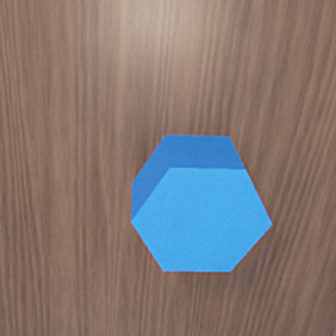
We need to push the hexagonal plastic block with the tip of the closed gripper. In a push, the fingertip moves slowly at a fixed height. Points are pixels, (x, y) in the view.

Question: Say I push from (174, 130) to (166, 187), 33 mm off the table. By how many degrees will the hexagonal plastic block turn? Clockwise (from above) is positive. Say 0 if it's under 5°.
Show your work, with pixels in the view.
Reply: In the view, it goes mostly down.
The center of mass is at (197, 202). Projected to the push's height, it's at (199, 212).
The push's line passes left of the center of mass.
Pushing down, left of the center of mass, turns it counterclockwise.
Answer: -15
